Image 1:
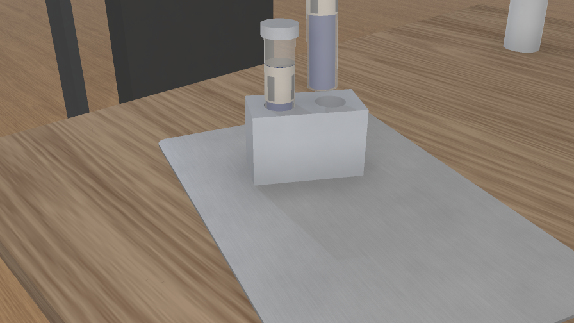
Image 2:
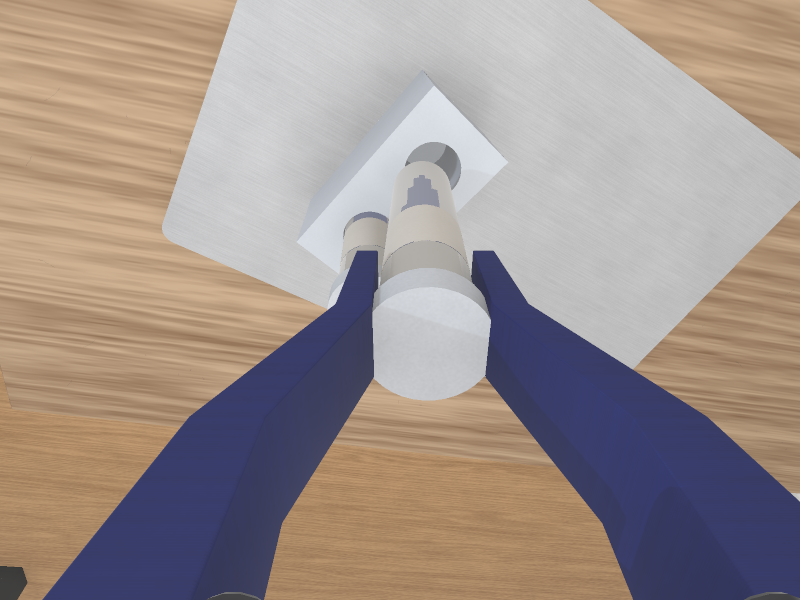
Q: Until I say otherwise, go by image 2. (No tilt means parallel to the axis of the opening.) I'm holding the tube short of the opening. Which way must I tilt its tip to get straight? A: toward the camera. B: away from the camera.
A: A
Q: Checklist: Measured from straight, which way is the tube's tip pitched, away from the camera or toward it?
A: The tip is pitched 3° away from the camera.
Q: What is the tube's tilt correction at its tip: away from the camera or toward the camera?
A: The tip needs 3° toward the camera.
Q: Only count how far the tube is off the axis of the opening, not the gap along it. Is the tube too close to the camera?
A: No.
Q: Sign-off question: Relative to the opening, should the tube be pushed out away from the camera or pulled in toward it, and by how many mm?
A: In toward the camera, 2.3 mm
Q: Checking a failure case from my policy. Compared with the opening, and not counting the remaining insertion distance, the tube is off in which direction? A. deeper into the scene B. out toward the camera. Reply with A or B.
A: A
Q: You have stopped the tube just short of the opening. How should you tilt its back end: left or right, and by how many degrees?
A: Right, 3°
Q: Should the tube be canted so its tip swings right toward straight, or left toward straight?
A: Left
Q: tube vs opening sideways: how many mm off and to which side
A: 6.9 mm, left
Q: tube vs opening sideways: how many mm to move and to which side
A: 6.9 mm, right
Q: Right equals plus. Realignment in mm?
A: 6.9 mm
